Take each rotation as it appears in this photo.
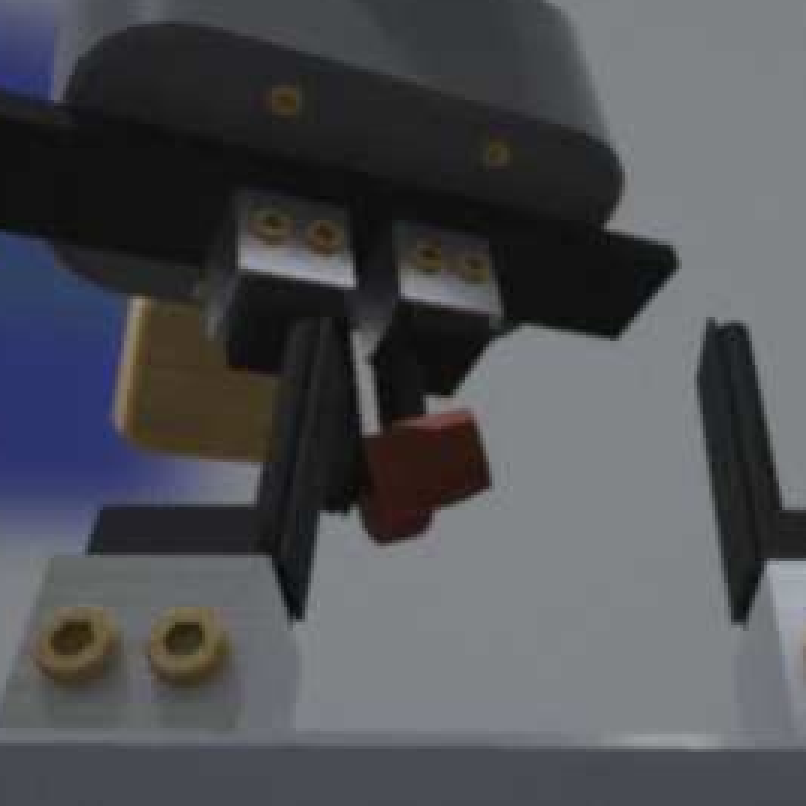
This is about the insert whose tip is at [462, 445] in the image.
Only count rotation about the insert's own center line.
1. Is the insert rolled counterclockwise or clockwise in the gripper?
Counterclockwise
